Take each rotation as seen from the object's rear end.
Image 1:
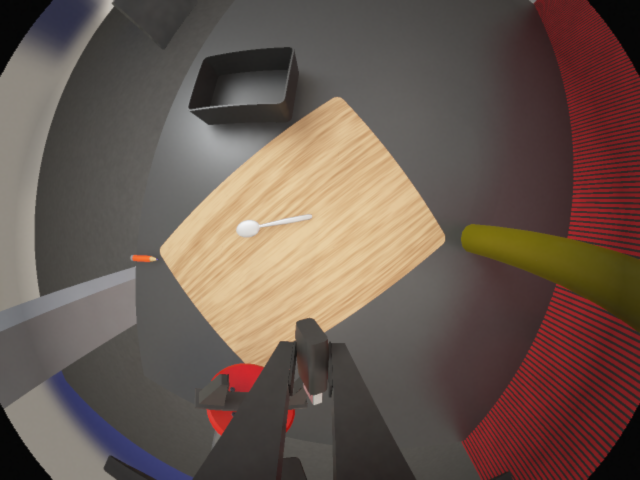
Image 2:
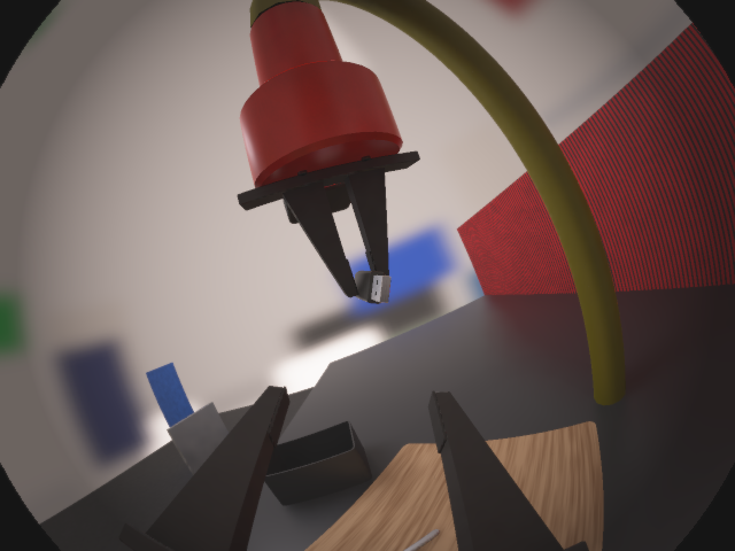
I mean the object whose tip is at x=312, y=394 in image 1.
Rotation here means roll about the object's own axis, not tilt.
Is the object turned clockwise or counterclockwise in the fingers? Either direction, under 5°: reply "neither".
counterclockwise
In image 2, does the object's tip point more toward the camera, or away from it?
toward
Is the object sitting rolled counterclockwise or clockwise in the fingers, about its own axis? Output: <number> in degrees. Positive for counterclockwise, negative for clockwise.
25.5
